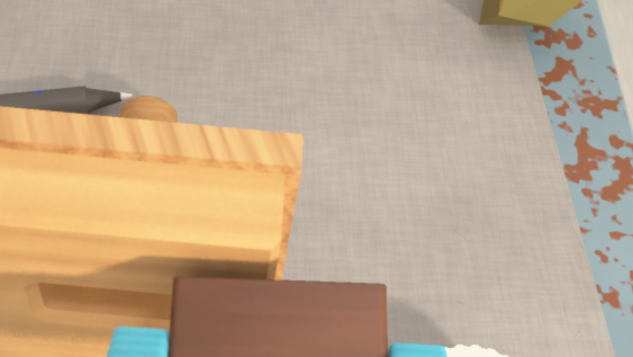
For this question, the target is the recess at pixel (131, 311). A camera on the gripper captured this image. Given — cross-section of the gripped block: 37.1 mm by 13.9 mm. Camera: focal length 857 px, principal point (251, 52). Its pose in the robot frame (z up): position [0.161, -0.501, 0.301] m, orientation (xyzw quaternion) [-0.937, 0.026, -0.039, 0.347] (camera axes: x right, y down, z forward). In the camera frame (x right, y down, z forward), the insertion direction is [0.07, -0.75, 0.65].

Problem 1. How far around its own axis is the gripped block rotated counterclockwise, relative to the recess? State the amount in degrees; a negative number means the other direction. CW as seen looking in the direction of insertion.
3
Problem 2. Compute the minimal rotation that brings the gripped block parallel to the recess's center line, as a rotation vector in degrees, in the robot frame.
[-17, 3, -3]
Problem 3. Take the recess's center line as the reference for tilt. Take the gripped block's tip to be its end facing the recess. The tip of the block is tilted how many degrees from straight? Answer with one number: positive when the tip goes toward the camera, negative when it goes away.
+18°
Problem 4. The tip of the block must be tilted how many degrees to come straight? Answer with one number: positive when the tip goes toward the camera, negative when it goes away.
-18°
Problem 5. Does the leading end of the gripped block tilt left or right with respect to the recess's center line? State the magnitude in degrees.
left, 3°
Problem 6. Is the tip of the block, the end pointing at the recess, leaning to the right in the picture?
No
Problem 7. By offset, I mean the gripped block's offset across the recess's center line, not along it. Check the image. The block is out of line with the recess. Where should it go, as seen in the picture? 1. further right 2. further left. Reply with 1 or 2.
2
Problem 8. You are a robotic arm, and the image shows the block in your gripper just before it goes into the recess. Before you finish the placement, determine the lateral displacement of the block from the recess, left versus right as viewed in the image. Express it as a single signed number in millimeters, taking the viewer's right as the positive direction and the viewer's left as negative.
+27.4 mm
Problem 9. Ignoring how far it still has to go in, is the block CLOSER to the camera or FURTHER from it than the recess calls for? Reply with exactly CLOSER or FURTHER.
CLOSER
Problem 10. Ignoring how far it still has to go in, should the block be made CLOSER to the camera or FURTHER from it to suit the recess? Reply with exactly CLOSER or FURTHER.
FURTHER
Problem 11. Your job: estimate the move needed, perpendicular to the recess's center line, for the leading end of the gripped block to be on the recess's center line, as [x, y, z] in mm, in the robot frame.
[-28.0, 4.2, -23.1]
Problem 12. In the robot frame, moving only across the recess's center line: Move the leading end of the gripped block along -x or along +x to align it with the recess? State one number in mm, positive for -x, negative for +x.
28.0
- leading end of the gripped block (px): (279, 285)
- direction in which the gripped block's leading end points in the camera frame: [0.04, -0.92, 0.39]
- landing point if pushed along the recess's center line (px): (279, 271)
